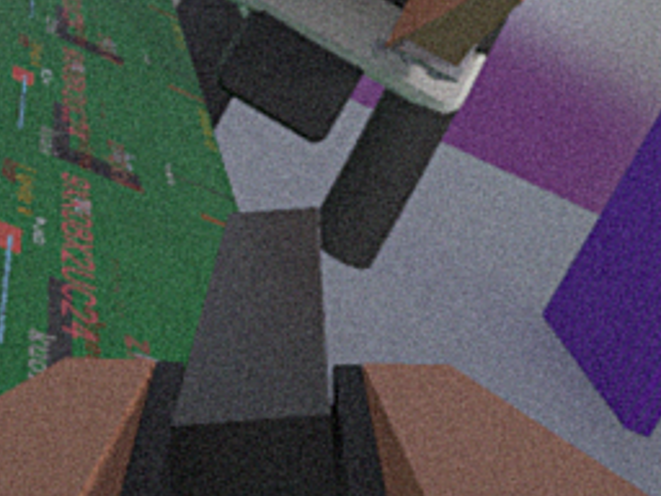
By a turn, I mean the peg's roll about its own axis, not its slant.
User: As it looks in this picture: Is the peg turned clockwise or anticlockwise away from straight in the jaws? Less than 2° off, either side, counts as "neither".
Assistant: anticlockwise
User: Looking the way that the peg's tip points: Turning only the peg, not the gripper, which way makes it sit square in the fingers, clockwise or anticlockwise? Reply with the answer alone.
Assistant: clockwise
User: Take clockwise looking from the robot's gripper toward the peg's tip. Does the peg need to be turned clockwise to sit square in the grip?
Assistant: yes
